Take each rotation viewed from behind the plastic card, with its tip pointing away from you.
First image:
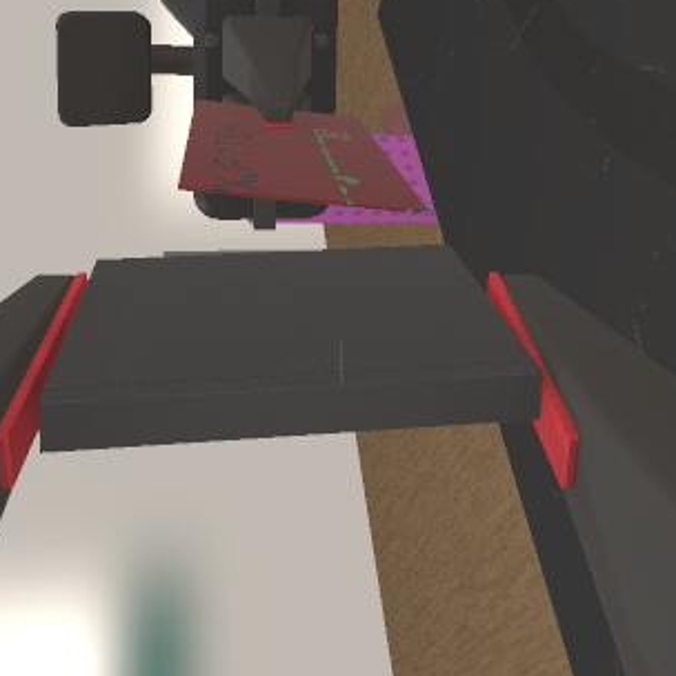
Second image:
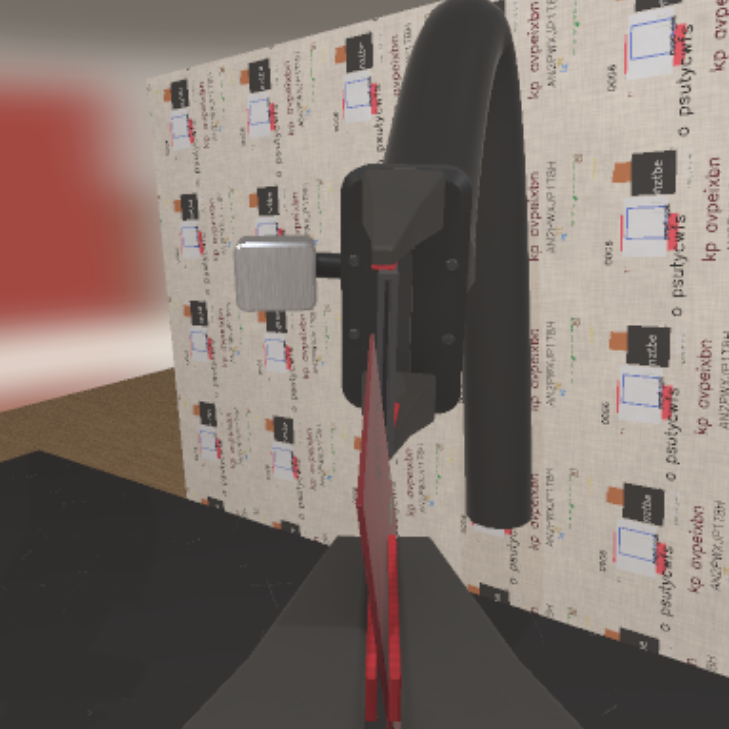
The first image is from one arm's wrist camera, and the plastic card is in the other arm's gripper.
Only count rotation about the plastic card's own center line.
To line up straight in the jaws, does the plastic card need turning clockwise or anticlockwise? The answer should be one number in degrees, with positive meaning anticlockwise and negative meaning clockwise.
-7
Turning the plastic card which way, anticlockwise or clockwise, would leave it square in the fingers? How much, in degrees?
Clockwise, 7°
